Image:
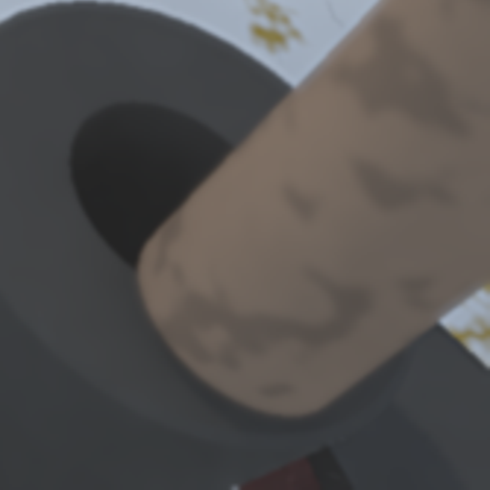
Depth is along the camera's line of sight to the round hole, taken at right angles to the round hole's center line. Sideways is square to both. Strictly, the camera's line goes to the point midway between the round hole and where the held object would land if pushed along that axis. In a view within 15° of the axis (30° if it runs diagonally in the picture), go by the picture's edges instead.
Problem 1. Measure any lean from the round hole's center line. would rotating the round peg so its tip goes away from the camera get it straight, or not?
yes
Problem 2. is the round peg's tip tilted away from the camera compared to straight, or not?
no
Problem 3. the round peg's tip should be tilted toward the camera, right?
no
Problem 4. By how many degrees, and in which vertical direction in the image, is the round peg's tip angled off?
4° down
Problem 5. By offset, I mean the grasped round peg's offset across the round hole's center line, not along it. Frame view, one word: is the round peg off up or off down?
down
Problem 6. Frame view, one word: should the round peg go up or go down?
up
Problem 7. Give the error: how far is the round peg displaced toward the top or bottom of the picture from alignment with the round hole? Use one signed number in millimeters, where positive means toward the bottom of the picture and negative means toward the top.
+4.2 mm
